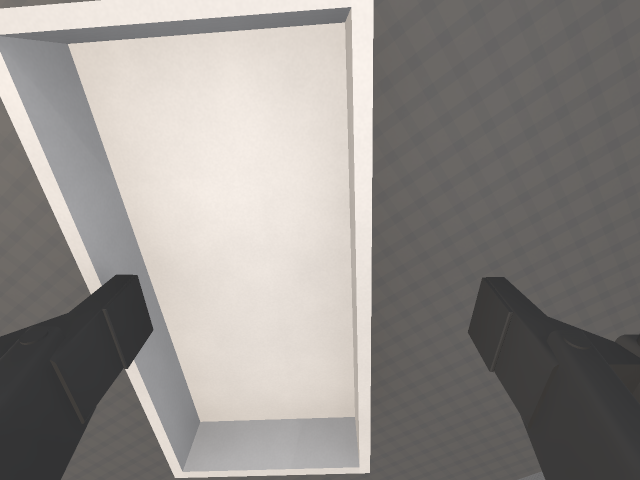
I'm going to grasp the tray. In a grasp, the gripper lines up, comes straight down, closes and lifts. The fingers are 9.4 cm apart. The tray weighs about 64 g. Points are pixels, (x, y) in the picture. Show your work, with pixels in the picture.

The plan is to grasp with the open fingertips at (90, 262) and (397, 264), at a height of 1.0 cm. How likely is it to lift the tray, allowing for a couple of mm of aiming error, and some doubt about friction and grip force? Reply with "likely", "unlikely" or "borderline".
Way in: clear.
The fingers overlap it by 1.3 cm from their tips.
Width at the pads: 7.6 cm
Once gripped, the pads press on it head-on.
Weight: about 64 g
Center of mass: (248, 289), 1.2 cm horizontally from the middle of where it's gripped
The pads can hold that.
Answer: likely
